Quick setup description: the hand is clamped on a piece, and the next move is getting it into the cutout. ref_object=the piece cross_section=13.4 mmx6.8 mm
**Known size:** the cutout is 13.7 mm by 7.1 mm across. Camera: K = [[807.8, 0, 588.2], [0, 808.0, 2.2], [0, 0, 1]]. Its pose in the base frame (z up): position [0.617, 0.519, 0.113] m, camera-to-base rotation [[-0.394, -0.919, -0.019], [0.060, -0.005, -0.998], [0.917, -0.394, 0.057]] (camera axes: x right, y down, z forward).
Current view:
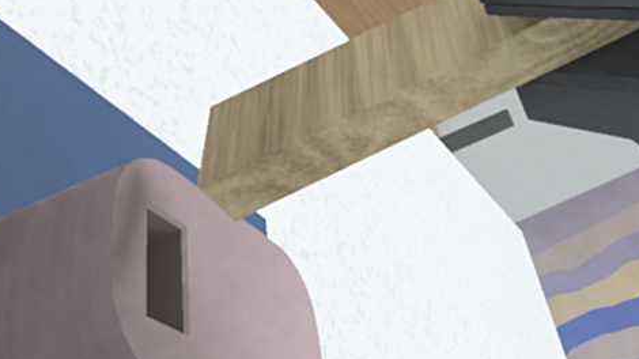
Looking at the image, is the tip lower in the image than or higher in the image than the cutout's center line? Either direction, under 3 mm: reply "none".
Higher
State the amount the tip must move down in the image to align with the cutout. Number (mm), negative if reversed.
+8.8
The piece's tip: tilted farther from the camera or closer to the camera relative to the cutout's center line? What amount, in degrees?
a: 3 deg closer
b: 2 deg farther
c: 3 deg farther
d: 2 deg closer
c
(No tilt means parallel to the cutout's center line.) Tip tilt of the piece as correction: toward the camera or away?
As correction, the tip should be tilted 3° toward the camera.
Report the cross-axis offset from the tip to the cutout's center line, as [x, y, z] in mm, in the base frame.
[-8.8, 0.2, 0.0]
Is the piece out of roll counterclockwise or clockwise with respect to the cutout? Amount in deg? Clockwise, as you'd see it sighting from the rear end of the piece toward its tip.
Clockwise, 13 deg
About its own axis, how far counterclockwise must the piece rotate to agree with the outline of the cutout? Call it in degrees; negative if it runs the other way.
+13
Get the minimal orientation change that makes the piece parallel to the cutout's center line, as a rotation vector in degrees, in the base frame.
[3, -2, 0]
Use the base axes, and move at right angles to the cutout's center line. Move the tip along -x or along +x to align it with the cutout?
-x
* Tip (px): [222, 162]
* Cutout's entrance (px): [168, 267]
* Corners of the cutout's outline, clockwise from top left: [149, 205], [184, 228], [187, 332], [148, 313]
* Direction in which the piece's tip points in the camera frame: [-0.90, 0.43, 0.00]
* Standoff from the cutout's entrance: 10.4 mm
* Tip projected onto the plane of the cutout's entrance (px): [138, 198]
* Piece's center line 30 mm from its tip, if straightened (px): [458, 60]
